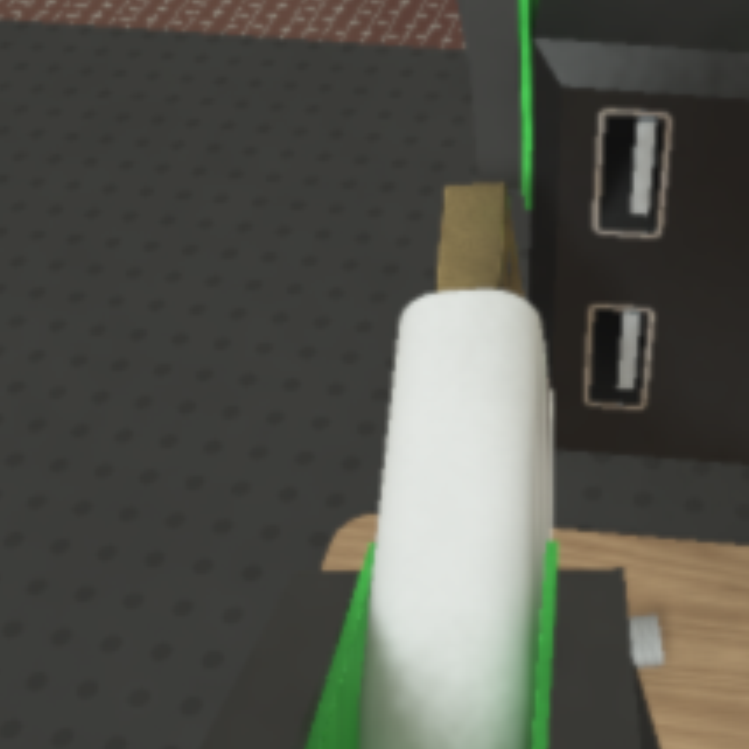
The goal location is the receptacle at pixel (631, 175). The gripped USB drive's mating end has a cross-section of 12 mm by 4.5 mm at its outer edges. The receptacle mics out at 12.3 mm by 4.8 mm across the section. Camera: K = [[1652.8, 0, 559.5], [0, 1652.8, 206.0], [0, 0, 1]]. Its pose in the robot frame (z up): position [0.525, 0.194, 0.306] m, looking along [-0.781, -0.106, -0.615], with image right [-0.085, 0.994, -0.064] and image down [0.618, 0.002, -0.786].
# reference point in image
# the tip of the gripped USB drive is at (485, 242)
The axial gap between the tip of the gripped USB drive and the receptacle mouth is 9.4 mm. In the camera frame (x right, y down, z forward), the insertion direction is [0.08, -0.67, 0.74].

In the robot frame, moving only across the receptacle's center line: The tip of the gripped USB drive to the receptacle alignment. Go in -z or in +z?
-z

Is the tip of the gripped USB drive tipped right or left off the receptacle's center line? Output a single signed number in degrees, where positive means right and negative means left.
-4

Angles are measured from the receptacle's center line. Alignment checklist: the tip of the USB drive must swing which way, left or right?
right

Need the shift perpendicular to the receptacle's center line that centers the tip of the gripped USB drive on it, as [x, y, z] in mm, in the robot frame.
[-0.1, 10.4, -1.6]

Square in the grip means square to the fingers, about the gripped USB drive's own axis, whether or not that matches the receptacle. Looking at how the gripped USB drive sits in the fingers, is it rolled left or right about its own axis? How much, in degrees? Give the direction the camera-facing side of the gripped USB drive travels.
4° left

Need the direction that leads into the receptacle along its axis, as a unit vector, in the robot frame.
[-1.00, 0.00, 0.07]

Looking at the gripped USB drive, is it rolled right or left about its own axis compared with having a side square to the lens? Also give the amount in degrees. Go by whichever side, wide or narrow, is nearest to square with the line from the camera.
9° left

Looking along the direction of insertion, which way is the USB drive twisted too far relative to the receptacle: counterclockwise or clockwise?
counterclockwise

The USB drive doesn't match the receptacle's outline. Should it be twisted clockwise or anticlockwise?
clockwise

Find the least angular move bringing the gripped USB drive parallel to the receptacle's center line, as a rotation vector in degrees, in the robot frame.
[0, 0, -4]

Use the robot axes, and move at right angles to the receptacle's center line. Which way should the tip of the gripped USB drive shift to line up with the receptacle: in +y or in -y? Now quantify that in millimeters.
10.4 mm +y
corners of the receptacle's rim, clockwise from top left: (604, 112), (667, 116), (656, 234), (597, 229)
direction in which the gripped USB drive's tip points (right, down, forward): [0.01, -0.67, 0.74]
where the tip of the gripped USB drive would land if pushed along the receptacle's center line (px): (498, 160)
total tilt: 4°
